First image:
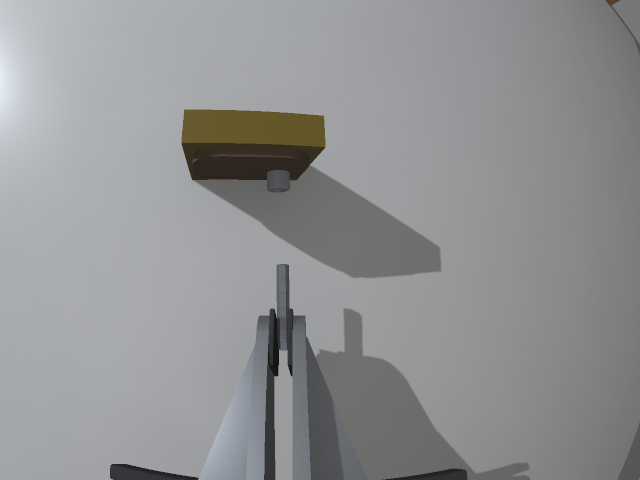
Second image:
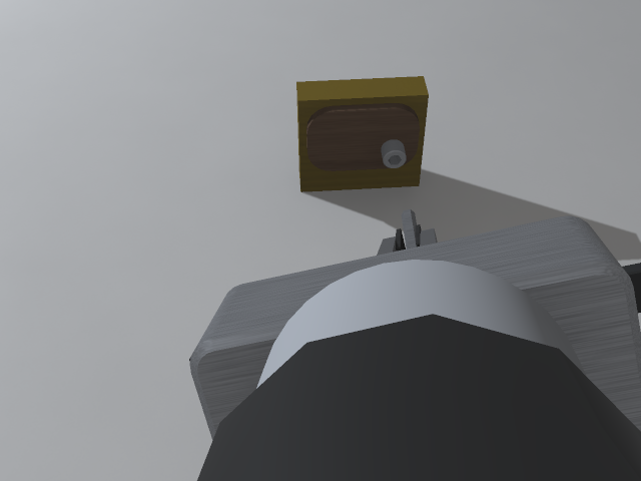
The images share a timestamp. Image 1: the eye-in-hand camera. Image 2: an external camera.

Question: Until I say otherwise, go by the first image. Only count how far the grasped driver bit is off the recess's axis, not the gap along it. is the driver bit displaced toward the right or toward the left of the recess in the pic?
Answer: toward the right

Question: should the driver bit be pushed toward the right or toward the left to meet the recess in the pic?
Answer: toward the left

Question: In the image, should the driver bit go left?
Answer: Yes

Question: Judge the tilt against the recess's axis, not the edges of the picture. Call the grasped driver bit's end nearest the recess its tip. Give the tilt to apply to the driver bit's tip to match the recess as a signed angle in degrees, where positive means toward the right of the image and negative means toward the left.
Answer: -2°

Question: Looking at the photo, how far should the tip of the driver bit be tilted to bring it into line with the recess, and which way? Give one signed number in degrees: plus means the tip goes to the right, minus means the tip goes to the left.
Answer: -2°

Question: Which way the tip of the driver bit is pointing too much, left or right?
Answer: It points too much to the right.

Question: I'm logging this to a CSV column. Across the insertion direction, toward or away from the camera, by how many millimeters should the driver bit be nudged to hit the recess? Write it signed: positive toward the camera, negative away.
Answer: 0.9
